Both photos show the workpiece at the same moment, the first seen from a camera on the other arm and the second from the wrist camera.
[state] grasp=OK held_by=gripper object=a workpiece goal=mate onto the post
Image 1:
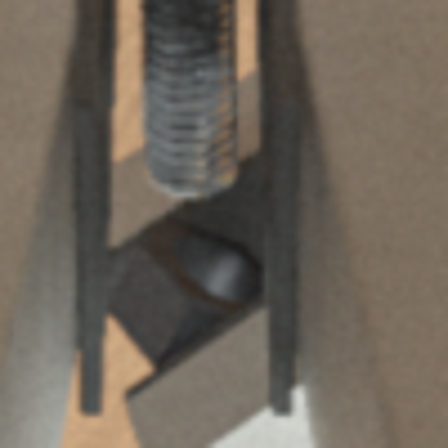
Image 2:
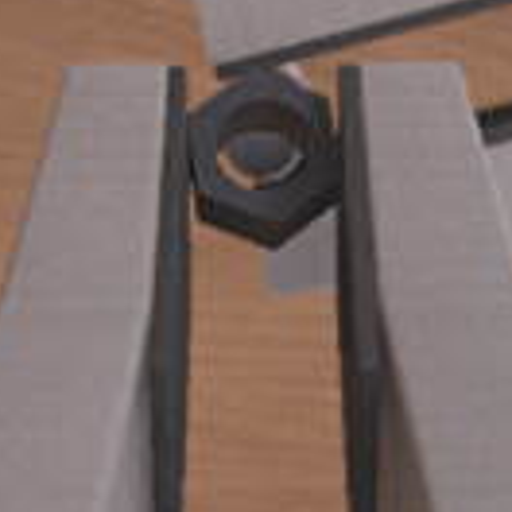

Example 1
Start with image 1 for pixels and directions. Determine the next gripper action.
Tilt the workpiece's tail end 26.8° to the right and 10.9° further from the camera, pivoting on its leading end. Move the workpiece 1.8 mm to the left. Then push it straight on.
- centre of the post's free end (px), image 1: (190, 168)
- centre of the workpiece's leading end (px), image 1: (220, 269)
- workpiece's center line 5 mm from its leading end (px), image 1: (184, 337)
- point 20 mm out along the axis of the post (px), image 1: (193, 435)
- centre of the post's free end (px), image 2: (261, 139)
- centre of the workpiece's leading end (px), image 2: (261, 175)
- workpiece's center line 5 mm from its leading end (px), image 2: (264, 144)
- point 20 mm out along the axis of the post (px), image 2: (261, 163)
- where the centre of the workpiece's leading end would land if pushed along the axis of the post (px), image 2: (261, 165)
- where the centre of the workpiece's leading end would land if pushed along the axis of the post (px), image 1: (219, 163)
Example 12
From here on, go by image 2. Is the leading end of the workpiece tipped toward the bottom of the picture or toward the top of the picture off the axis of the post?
down
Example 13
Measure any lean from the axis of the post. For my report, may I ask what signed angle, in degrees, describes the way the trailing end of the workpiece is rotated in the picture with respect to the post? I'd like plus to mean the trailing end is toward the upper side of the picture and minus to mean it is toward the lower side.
+28.7°
